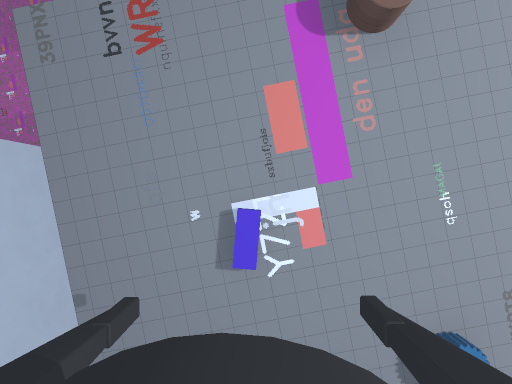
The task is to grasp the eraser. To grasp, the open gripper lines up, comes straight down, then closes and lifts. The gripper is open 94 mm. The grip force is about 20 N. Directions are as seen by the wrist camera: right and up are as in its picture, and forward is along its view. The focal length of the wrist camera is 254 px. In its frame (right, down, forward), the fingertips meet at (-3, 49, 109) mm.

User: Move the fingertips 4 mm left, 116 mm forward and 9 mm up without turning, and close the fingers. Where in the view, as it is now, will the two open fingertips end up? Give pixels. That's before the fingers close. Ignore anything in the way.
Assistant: (195, 237) and (301, 236)

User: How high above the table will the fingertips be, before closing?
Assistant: 6 mm

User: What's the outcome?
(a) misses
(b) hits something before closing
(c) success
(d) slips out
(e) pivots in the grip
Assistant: c

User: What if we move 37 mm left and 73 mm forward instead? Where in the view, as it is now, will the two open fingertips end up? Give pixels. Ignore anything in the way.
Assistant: (135, 260) and (266, 259)

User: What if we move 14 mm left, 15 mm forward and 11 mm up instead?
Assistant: (125, 269) and (317, 268)
